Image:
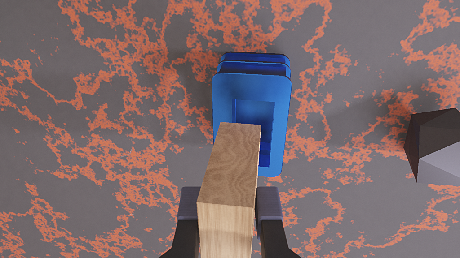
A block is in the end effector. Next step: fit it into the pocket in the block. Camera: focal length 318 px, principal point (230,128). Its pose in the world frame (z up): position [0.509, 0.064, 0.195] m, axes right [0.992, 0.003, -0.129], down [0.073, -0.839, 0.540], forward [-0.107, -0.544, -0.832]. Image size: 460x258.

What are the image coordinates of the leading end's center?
(239,156)
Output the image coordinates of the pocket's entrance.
(251,135)
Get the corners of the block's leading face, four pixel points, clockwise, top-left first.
(220,121), (261,124), (256,187), (221,184)
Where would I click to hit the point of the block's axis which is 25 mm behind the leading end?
(234,187)
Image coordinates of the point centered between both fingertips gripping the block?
(230,197)
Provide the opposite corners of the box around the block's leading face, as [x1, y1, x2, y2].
[220, 121, 261, 187]
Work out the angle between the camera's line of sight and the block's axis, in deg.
38
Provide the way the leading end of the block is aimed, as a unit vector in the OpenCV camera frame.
[0.13, -0.54, 0.83]
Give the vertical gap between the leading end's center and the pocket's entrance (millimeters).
20.3
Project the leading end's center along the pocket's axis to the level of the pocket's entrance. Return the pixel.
(243,136)
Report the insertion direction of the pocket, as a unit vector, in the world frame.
[0.00, 0.00, -1.00]
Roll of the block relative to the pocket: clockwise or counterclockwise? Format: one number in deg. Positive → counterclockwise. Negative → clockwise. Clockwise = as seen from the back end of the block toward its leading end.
0
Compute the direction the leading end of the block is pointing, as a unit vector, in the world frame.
[0.00, 0.00, -1.00]
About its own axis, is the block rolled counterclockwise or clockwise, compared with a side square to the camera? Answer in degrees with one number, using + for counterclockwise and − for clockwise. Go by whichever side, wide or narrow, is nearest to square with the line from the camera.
6
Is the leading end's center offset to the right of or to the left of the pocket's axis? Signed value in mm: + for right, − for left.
-5.0
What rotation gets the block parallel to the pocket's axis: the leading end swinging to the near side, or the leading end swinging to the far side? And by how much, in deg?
0 deg
